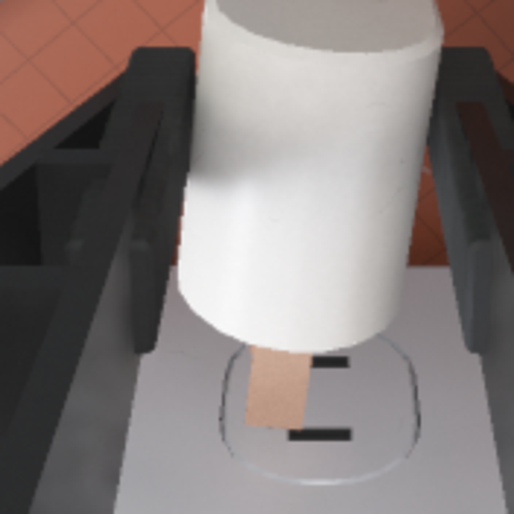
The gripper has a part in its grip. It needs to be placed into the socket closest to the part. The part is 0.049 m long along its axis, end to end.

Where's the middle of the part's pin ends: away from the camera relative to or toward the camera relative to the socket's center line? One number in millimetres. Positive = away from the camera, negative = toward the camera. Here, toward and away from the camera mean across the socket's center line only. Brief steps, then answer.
Tip at (274, 387), socket at (320, 396)
Gap along the axis ≈ 1.5 mm
Pushed straight in, it lands at (274, 398)
Its miss has a component of 1.5 px toward the camera
Scale that way ≈ 5.72 px/mm
Offset = 1.5 / 5.72 = 0.3 mm
So: -0.3
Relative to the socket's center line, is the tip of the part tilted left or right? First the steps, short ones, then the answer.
Tip at (274, 387)
30 mm back along its center line: (304, 154)
If it were straight, that would be at (272, 153)
The difference has a component of 32.5 px right
At about 9.25 px/mm, that's 32.5 / 9.25 = 3.5 mm
Its tail end leans asin(3.5 / 30) = 7° that way, so its tip points left
So: Left
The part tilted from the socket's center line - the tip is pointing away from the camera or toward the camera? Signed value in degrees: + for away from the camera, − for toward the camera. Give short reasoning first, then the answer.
Tip at (274, 387)
30 mm back along its center line: (304, 154)
If it were straight, that would be at (272, 153)
The difference has a component of 0.2 px away from the camera
At about 4.42 px/mm, that's 0.2 / 4.42 = 0.0 mm
Its tail end leans asin(0.0 / 30) = 0° that way
So: 0
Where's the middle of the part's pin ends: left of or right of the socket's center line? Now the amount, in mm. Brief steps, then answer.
Tip at (274, 387), socket at (320, 396)
Gap along the axis ≈ 1.5 mm
Pushed straight in, it lands at (274, 398)
Its miss has a component of 45.6 px left
Scale that way ≈ 8.67 px/mm
Offset = 45.6 / 8.67 = 5.3 mm
So: Left, 5.3 mm
